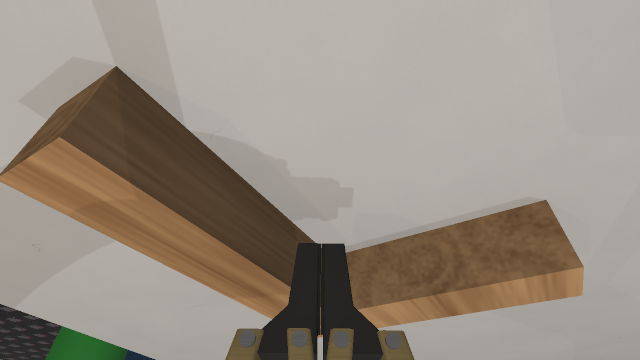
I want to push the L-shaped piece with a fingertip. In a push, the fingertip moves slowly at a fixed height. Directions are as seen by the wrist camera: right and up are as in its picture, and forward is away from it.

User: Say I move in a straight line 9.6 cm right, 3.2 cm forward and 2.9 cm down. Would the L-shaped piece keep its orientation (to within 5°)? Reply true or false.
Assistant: false
